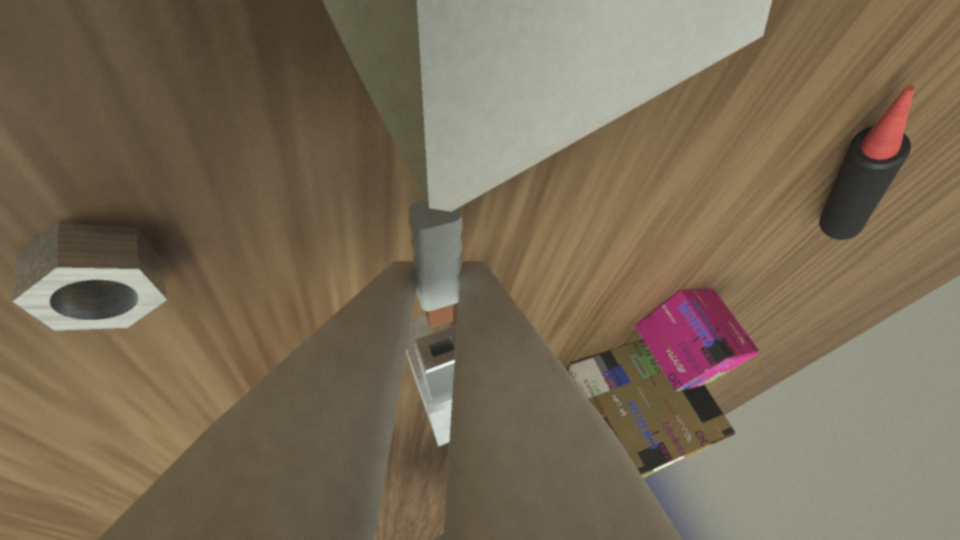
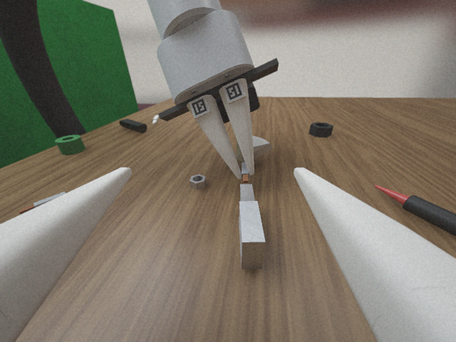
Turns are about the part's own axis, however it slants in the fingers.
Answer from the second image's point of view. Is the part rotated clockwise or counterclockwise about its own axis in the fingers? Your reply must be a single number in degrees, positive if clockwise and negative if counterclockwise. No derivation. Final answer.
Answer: +20
